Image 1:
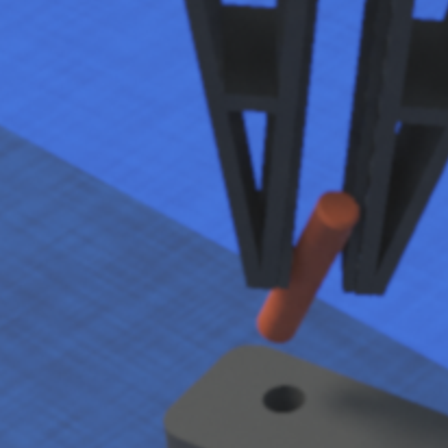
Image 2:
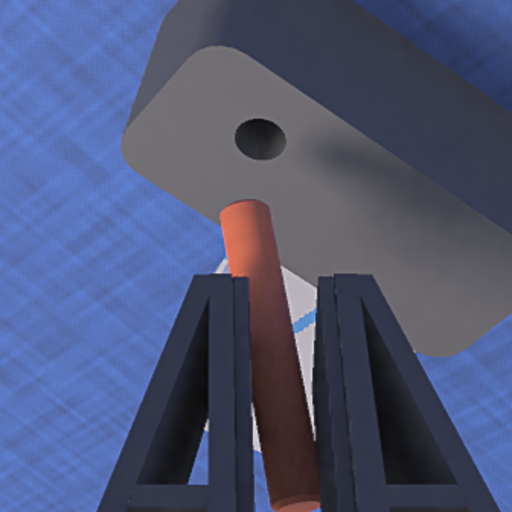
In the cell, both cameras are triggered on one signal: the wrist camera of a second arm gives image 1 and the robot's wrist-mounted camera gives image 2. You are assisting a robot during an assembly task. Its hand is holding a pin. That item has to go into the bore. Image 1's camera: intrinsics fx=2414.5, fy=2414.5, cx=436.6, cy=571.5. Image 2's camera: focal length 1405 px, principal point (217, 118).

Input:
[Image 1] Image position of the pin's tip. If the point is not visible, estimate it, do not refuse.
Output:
(276, 327)
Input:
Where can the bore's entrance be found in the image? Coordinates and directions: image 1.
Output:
(284, 399)
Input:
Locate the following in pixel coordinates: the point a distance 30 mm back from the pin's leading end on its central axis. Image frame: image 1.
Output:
(335, 214)
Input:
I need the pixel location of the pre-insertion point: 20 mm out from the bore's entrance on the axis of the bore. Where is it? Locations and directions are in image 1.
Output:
(273, 279)
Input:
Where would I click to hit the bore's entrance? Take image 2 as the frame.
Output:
(260, 139)
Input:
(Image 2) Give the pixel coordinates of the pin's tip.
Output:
(244, 208)
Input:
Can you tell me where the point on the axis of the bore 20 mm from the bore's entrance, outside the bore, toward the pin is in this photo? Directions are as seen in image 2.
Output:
(235, 257)
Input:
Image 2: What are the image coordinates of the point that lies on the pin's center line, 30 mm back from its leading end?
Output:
(296, 491)
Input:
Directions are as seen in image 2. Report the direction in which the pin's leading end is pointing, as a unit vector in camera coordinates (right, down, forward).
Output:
[-0.15, -0.85, 0.50]
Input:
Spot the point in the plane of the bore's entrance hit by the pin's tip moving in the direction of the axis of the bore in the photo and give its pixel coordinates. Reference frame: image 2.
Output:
(258, 139)
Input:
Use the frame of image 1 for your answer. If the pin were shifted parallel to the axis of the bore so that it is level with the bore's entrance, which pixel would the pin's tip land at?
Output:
(282, 399)
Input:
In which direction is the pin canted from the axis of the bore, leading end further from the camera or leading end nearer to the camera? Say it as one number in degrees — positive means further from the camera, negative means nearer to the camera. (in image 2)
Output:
-22.3
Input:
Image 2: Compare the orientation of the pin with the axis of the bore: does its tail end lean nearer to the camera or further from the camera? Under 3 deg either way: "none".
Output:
Further
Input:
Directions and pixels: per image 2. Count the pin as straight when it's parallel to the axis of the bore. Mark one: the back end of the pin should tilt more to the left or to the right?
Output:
left
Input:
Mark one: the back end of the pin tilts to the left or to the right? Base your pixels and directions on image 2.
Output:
right
